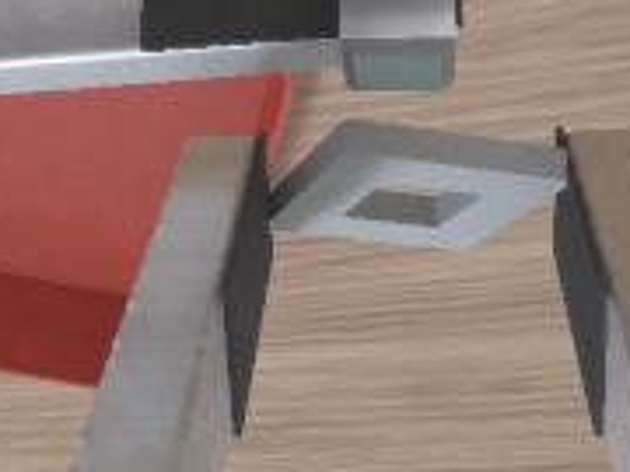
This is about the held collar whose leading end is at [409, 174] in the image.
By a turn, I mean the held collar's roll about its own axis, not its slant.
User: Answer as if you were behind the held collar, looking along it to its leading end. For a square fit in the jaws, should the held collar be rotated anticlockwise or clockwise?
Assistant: Anticlockwise

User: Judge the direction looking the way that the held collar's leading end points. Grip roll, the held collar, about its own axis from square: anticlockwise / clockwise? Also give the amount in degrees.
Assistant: Clockwise, 24.7°

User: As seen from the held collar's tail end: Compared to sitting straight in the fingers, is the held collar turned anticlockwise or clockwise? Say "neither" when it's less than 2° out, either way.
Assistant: Clockwise

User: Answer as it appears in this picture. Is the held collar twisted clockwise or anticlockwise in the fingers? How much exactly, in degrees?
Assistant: Clockwise, 24.7°
